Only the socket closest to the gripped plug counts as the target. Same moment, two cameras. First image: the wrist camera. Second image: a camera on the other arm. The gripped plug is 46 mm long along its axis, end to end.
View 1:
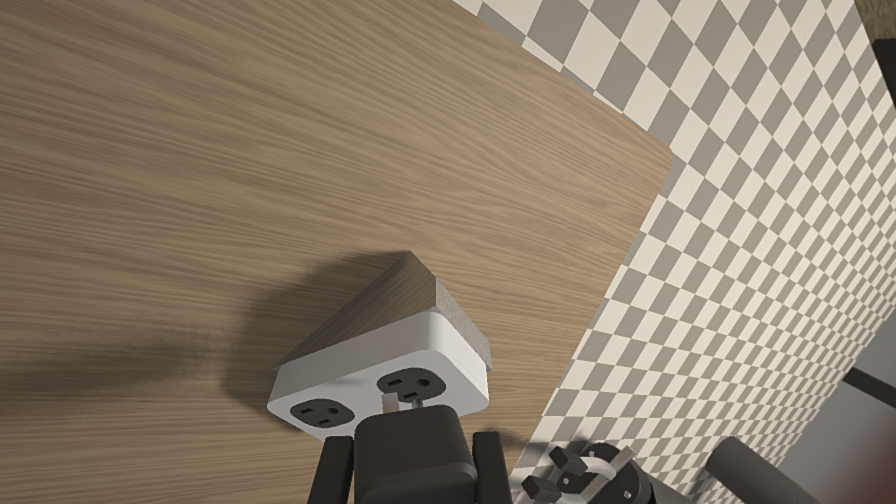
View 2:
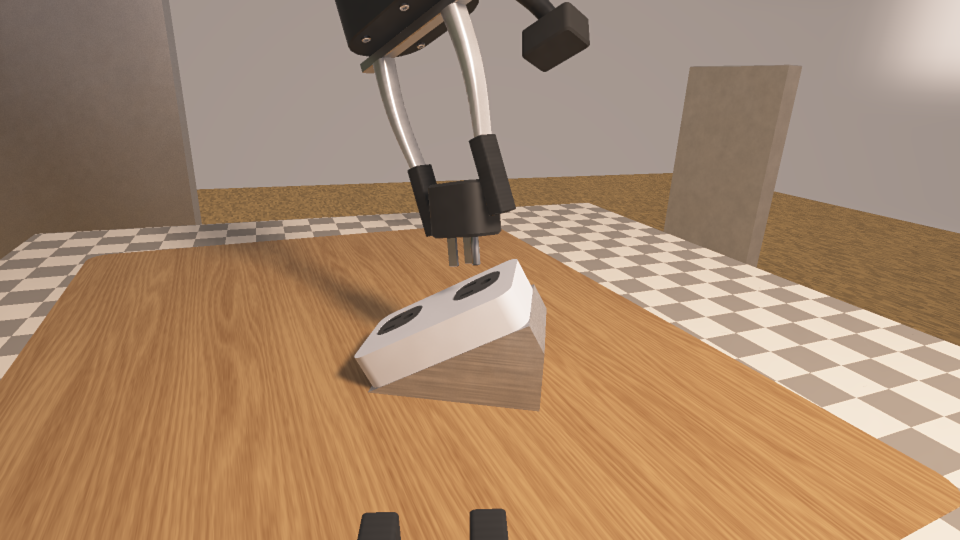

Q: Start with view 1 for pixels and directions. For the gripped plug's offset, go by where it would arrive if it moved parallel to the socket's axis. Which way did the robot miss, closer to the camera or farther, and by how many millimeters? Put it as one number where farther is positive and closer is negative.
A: -4.6 mm
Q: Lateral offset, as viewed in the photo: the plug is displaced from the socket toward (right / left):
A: Left
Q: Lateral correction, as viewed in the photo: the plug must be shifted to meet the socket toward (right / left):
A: Right
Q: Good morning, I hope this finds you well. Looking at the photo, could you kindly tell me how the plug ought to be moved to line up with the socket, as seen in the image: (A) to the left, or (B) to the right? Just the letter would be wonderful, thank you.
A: B
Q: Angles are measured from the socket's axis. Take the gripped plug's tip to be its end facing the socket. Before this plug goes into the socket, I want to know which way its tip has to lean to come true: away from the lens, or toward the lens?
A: Toward the lens
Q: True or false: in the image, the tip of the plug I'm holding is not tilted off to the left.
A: False
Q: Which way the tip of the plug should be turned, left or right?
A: It should be turned to the right.
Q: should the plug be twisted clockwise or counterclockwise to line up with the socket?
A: counterclockwise
